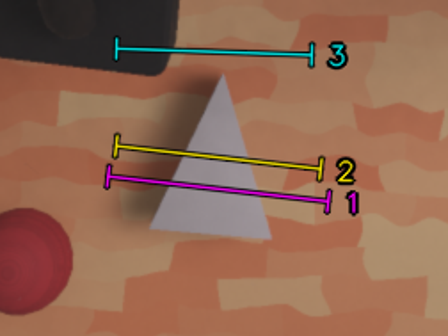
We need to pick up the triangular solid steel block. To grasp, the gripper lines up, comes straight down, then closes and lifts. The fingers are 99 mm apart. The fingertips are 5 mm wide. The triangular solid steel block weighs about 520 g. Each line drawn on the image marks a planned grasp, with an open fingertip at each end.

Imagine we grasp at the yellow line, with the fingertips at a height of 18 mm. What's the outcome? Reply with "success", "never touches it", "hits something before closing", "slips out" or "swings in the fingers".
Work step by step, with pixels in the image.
Open fingertips: [116, 145] and [320, 169]
Way in: clear.
The fingers overlap it by 14 mm from their tips.
Width at the pads: 32 mm
Once gripped, the pads press on it about 20° from head-on.
Weight: about 520 g
Center of mass: [214, 175], 9 mm horizontally from the middle of where it's gripped
The pads can hold that.
Answer: success
